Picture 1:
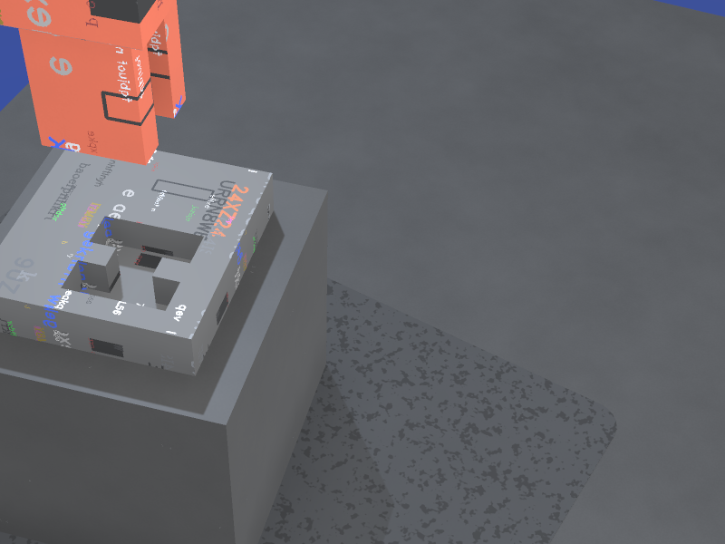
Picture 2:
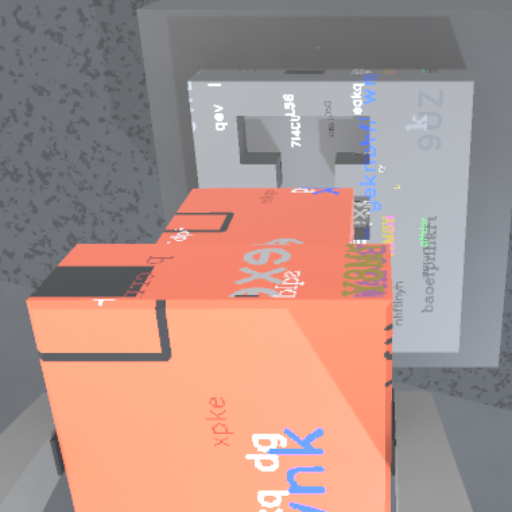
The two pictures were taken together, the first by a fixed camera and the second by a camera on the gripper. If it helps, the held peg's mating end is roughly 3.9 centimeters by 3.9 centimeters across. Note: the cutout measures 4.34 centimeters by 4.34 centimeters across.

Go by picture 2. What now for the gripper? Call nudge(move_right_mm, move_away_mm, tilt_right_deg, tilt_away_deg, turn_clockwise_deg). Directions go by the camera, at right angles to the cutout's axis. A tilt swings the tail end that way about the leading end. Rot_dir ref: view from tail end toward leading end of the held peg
nudge(1.4, 0.8, 0, 0, 0)
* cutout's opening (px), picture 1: (134, 261)
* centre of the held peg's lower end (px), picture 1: (115, 121)
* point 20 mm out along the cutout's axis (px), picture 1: (128, 225)
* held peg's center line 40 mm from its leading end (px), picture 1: (101, 27)
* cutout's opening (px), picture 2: (305, 180)
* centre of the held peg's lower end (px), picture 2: (277, 261)
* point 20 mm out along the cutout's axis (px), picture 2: (300, 199)
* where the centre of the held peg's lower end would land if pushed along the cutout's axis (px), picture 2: (302, 176)
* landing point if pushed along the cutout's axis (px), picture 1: (135, 264)
